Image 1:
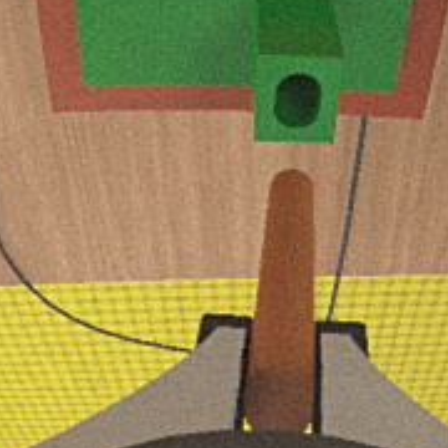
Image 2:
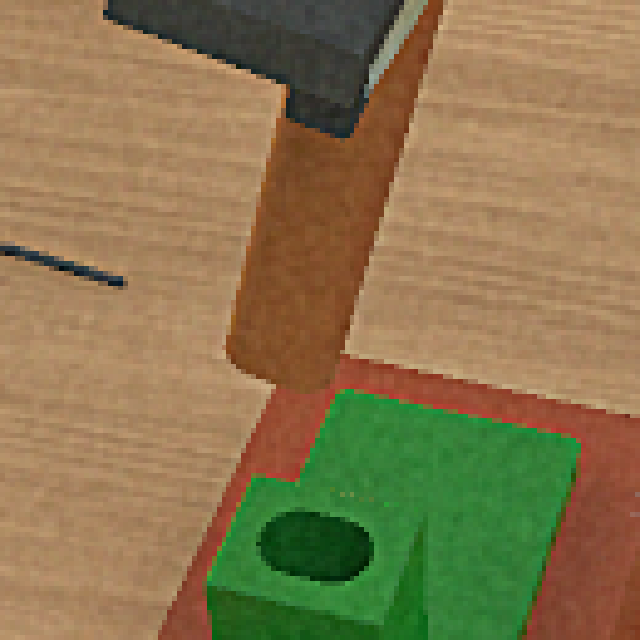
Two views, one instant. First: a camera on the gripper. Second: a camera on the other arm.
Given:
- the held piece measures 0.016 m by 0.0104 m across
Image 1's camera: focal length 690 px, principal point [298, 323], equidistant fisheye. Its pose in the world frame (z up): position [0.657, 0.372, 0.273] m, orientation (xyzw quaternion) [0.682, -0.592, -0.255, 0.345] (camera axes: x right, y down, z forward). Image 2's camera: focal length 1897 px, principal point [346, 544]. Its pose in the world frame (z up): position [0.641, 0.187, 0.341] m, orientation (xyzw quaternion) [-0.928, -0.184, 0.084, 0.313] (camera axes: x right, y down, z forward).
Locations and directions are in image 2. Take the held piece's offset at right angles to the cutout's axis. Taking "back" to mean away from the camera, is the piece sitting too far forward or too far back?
too far back
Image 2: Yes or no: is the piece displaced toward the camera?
No
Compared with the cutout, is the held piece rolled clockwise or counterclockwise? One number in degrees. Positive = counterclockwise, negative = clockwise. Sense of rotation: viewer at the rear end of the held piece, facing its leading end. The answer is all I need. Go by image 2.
1
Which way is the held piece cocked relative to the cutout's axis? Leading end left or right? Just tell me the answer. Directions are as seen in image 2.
left
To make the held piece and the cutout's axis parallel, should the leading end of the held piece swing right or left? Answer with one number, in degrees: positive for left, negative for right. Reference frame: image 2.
-14
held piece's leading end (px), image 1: [291, 199]
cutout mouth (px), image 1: [297, 101]
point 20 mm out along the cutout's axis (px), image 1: [302, 144]
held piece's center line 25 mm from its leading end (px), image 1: [287, 255]
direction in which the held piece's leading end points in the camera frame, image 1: [0.02, -0.60, 0.80]
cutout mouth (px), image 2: [315, 546]
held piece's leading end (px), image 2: [280, 358]
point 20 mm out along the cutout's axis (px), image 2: [308, 461]
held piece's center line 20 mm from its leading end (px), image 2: [308, 252]
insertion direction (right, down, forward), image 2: [0.04, 0.61, 0.79]
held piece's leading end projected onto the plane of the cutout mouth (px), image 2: [297, 523]
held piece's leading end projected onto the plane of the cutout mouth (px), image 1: [284, 113]
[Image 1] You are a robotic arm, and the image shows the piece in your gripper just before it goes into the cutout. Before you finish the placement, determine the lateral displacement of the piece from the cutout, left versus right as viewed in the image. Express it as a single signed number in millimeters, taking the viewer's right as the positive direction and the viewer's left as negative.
-4 mm
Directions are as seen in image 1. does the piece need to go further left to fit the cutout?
no
